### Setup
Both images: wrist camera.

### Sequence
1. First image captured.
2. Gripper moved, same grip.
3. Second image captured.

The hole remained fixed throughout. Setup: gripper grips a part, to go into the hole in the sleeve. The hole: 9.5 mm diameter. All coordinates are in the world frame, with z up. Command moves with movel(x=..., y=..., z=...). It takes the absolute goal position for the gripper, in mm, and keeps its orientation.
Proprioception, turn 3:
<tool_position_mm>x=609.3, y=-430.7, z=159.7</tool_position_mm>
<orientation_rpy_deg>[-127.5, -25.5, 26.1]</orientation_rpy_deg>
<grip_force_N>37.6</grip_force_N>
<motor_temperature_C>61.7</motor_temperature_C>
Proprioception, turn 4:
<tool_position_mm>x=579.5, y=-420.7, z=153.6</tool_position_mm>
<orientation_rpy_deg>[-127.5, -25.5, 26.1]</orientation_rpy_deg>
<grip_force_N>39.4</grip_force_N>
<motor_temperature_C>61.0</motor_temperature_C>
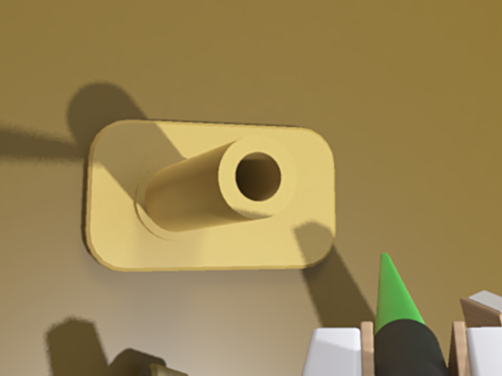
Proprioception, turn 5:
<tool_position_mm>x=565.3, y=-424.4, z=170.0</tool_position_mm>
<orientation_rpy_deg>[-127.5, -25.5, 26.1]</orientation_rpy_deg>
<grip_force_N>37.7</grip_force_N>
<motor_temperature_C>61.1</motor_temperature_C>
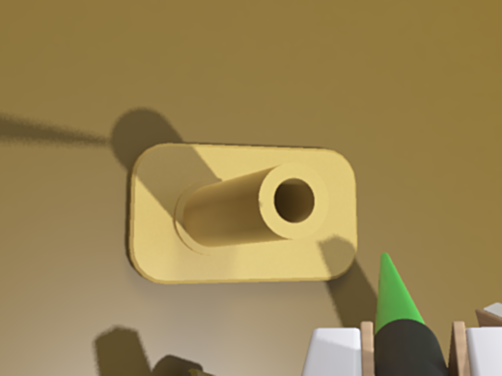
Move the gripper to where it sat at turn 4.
movel(x=579.5, y=-420.7, z=153.6)

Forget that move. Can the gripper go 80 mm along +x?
movel(x=645.3, y=-424.4, z=170.0)

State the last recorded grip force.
37.7 N
